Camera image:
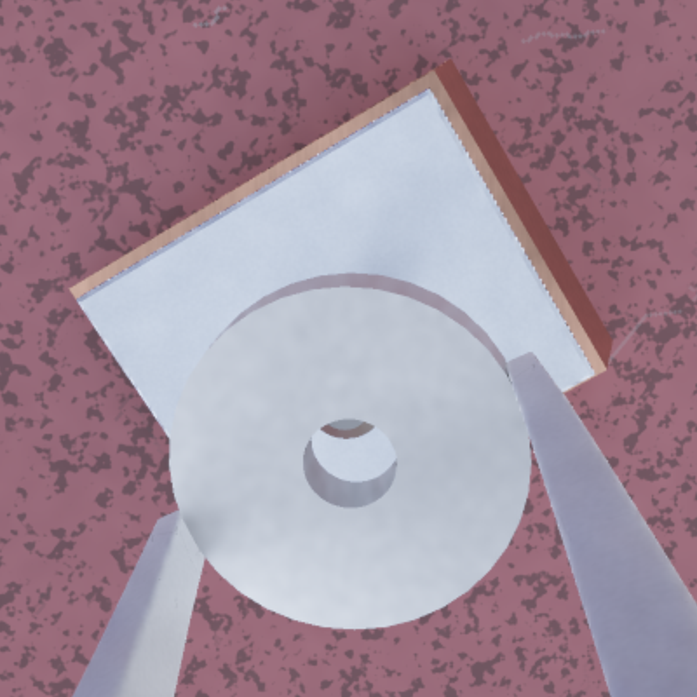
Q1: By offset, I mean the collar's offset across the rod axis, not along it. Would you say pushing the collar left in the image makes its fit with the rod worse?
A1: No

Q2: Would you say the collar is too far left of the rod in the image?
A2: No

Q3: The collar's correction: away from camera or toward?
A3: Toward the camera.

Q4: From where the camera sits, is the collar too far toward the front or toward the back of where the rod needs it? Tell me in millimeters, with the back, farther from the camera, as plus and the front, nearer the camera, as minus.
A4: +3.9 mm
